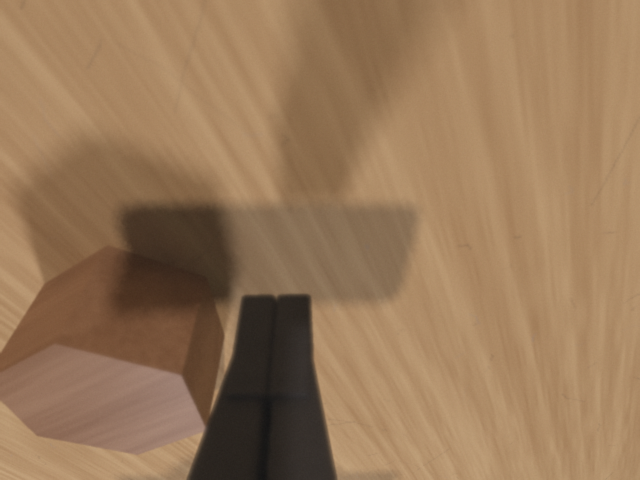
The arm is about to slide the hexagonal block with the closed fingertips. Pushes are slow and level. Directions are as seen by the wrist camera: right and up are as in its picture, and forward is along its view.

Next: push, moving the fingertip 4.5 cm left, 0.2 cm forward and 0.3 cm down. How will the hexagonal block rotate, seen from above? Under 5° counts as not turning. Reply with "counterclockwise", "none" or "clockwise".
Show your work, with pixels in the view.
The push goes from (279, 323) to (85, 334).
In the view, it goes mostly left.
The center of mass is at (123, 354). Projected to the push's height, it's at (112, 384).
The push's line passes above the center of mass.
Pushing left, above the center of mass, turns it counterclockwise.
Answer: counterclockwise

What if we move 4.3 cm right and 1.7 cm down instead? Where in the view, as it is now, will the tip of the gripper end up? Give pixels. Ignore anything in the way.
(471, 397)
